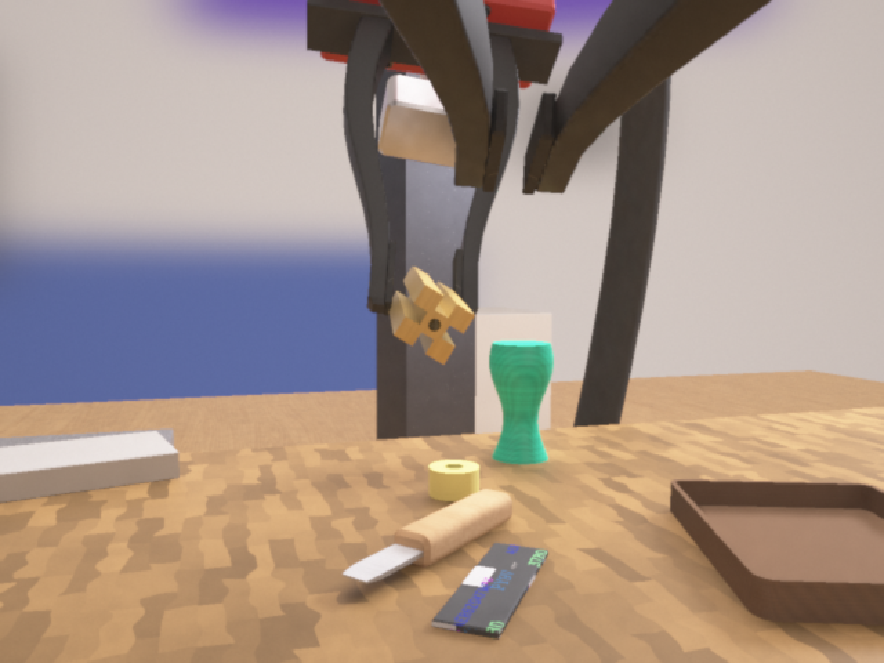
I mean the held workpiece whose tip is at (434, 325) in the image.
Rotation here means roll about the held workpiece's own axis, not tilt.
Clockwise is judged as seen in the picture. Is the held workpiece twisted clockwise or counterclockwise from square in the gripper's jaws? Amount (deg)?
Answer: Clockwise, 25°

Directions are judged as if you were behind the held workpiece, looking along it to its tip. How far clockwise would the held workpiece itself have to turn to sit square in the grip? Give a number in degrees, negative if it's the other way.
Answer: 25

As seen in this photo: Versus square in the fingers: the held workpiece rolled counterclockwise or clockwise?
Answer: Clockwise

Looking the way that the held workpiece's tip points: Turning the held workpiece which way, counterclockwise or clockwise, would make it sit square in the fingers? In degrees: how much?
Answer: Clockwise, 25°
